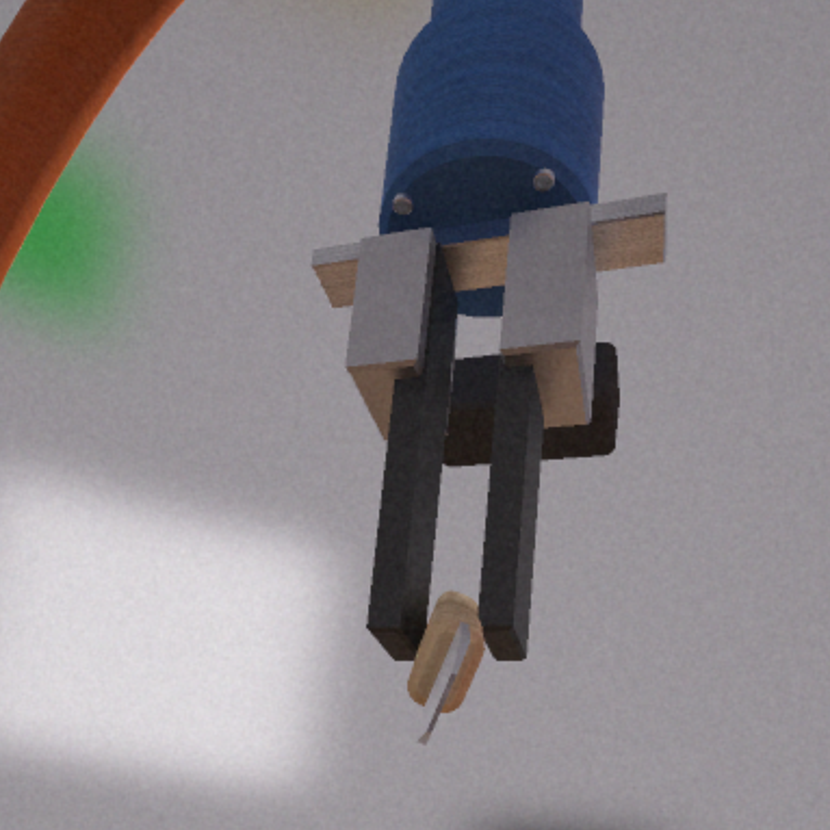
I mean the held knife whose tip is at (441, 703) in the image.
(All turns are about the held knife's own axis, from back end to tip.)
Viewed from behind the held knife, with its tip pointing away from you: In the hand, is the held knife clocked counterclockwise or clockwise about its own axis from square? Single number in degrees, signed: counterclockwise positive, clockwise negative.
25

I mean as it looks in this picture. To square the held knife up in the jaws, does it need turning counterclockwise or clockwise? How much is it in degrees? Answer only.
counterclockwise, 25 degrees
